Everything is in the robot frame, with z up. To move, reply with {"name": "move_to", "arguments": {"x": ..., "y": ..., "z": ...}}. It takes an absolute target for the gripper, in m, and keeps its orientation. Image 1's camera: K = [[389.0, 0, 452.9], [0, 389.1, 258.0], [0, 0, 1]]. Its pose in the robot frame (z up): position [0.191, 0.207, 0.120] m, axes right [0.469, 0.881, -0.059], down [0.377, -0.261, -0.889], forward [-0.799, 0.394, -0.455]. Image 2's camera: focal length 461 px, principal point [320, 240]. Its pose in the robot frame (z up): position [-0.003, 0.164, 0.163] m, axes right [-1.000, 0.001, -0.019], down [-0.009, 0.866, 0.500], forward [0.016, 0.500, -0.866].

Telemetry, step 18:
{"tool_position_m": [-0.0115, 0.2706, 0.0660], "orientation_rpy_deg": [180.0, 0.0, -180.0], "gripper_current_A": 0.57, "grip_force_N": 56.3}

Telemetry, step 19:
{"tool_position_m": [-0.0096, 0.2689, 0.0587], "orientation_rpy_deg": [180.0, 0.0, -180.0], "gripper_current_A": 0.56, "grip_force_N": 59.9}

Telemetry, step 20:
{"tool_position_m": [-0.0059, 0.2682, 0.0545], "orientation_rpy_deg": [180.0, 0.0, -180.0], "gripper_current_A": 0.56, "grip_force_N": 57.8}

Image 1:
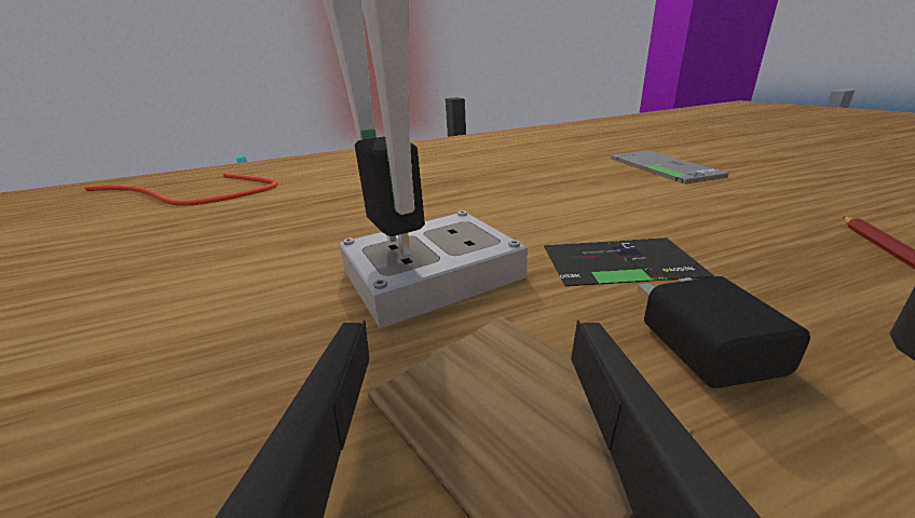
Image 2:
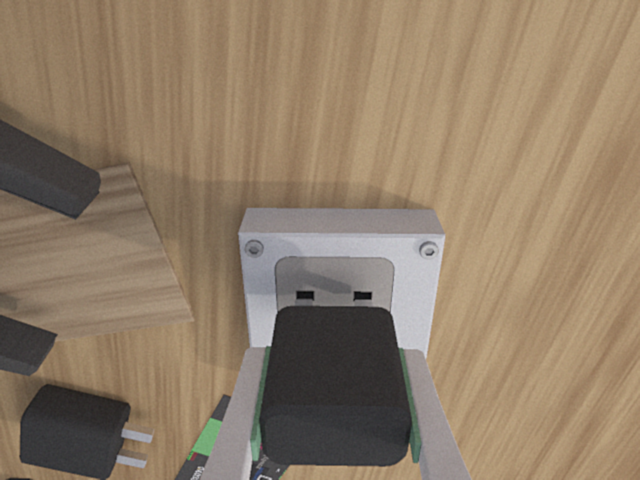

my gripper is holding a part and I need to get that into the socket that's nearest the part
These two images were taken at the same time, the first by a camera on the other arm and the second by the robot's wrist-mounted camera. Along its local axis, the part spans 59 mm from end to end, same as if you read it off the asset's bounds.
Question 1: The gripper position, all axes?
[-0.0059, 0.2682, 0.0545]

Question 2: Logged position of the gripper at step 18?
[-0.0115, 0.2706, 0.0660]

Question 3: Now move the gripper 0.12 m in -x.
{"name": "move_to", "arguments": {"x": -0.1259, "y": 0.2682, "z": 0.0545}}

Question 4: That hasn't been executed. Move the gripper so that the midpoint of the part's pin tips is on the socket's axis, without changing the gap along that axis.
{"name": "move_to", "arguments": {"x": -0.0061, "y": 0.2685, "z": 0.0545}}

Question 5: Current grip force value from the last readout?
57.8 N
